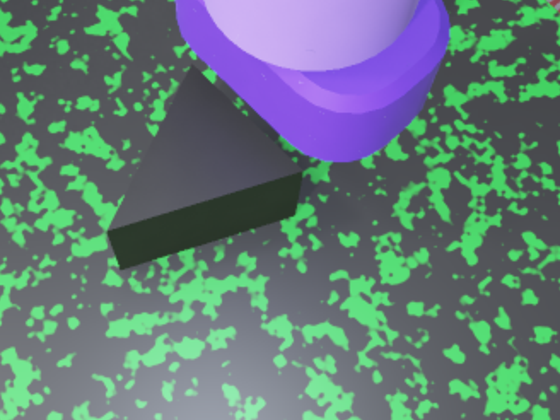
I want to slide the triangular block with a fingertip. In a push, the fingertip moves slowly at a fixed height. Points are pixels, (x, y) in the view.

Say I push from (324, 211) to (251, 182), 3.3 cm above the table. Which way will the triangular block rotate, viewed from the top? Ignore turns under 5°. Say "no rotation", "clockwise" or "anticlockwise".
anticlockwise
